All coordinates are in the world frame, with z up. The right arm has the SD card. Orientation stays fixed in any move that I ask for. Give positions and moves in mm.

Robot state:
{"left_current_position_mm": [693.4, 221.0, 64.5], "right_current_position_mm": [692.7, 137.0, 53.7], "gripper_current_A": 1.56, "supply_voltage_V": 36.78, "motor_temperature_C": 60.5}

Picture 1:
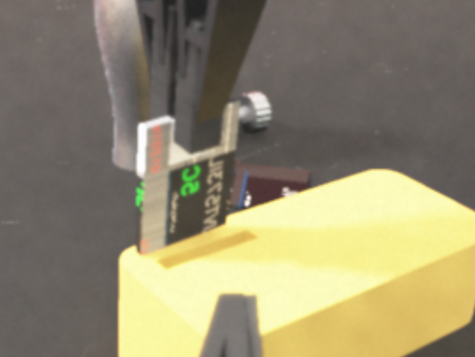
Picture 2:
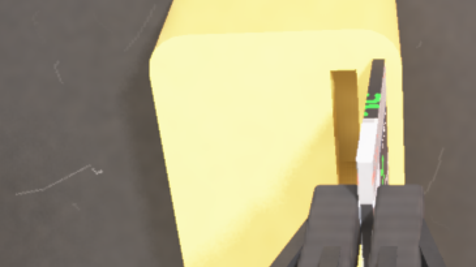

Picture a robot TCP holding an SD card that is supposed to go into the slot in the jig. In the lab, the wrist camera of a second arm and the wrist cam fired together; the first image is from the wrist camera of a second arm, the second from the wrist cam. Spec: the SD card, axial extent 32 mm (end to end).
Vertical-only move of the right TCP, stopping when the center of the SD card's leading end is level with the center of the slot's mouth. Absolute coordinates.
[692.7, 137.0, 52.9]

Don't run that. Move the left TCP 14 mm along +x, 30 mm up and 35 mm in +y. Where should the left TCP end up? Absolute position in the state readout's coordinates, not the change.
[707.4, 256.0, 94.5]
